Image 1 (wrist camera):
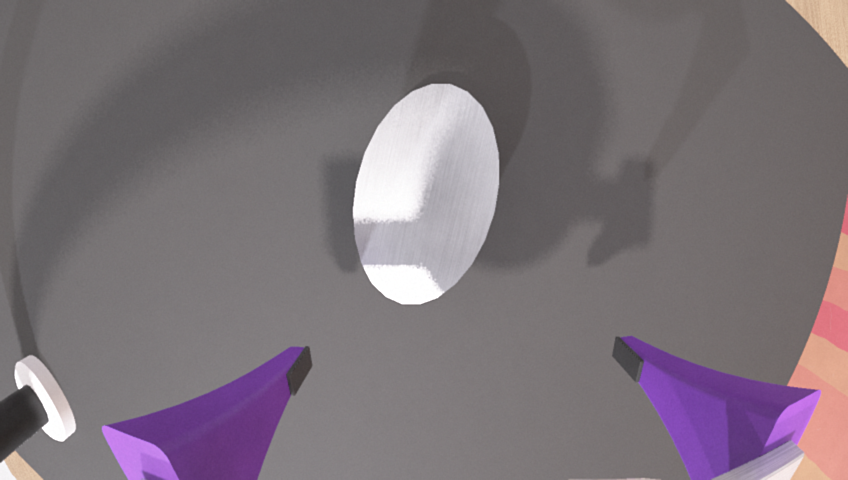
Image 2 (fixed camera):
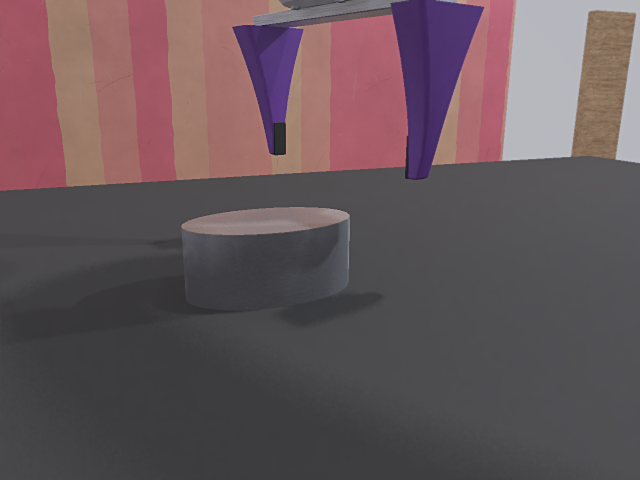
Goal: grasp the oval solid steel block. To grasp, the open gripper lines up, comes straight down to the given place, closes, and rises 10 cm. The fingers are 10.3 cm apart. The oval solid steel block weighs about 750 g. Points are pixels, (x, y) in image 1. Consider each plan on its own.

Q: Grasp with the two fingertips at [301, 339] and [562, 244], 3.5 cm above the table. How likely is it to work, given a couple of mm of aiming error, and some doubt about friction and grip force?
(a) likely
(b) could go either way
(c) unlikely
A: c

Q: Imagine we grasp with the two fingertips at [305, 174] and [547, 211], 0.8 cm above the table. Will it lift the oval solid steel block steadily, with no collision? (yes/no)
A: yes

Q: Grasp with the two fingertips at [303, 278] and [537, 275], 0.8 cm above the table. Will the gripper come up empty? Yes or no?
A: Yes

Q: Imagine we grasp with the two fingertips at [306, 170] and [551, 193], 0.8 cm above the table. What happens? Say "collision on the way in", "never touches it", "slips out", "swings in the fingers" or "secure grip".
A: secure grip

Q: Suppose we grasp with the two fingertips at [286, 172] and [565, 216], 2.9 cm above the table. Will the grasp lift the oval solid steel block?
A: Yes.

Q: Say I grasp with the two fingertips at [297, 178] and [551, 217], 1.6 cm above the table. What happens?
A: It's held firmly, and lifts cleanly.

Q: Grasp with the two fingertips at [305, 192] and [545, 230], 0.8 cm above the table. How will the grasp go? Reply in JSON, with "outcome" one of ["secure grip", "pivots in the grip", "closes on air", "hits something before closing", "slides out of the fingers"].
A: {"outcome": "secure grip"}

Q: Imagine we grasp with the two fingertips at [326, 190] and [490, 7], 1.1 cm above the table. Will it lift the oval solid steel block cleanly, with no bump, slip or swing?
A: No.

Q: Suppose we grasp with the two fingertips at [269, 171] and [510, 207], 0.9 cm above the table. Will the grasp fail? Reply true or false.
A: false
